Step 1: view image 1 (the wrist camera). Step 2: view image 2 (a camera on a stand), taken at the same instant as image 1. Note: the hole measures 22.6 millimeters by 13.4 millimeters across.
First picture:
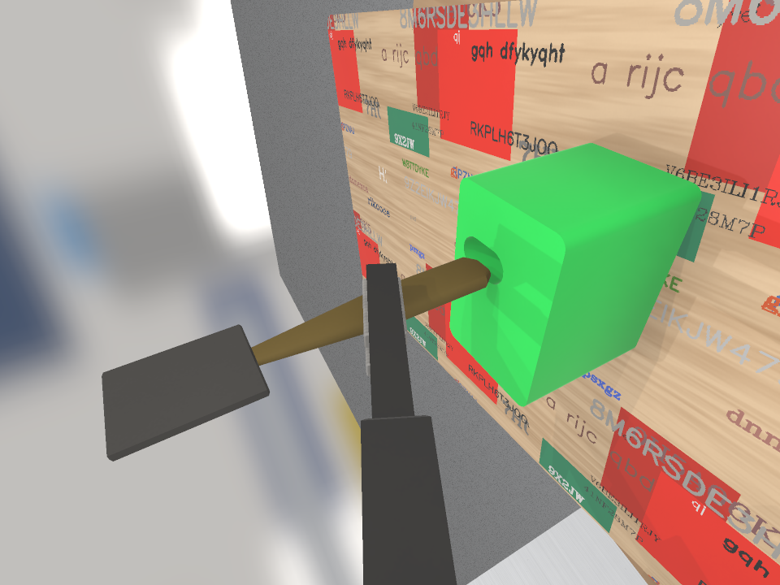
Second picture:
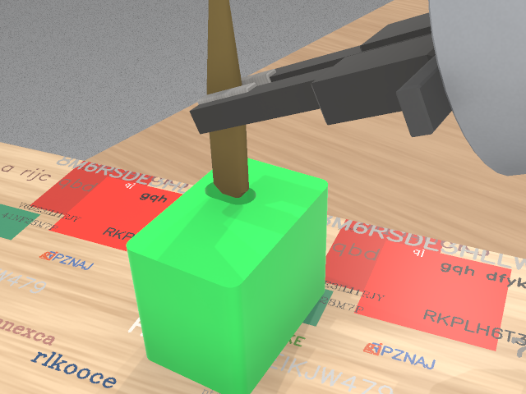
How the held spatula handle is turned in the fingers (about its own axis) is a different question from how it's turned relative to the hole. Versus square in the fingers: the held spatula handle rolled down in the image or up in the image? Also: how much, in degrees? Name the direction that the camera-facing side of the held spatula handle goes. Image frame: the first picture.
2° up
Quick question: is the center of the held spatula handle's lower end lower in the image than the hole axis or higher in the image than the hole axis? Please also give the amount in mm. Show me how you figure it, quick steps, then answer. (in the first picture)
Leading end at (482, 268), hole at (482, 260)
Gap along the axis ≈ 1.4 mm
Pushed straight in, it lands at (485, 267)
Its miss has a component of 8.1 px down in the image
Scale that way ≈ 2.77 px/mm
Offset = 8.1 / 2.77 = 2.9 mm
So: 2.9 mm lower
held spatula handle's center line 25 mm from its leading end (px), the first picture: (423, 291)
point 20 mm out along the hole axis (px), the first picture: (435, 277)
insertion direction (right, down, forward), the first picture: [0.88, -0.32, 0.36]
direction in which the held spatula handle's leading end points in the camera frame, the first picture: [0.87, -0.33, 0.36]
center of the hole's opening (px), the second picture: (230, 192)
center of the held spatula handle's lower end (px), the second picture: (231, 193)
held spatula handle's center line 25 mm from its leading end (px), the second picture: (228, 140)
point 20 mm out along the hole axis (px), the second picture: (227, 150)
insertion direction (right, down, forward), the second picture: [0.03, 0.82, 0.57]
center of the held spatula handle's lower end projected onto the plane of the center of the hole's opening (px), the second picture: (231, 196)
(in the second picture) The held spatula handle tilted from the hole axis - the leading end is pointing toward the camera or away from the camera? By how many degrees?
0°
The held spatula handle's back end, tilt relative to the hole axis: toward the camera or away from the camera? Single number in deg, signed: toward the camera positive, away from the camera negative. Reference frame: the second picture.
0
